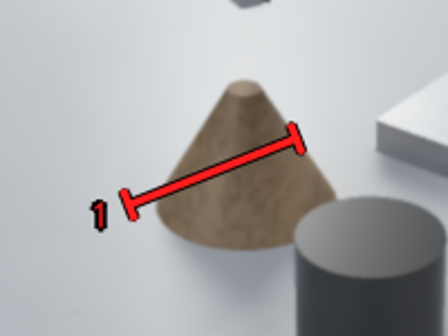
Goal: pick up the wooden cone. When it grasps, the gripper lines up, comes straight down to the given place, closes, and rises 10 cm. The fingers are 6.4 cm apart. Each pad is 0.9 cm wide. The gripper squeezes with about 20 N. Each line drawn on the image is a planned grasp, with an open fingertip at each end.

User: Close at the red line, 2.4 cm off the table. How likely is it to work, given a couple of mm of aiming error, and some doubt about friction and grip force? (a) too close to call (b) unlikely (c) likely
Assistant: b
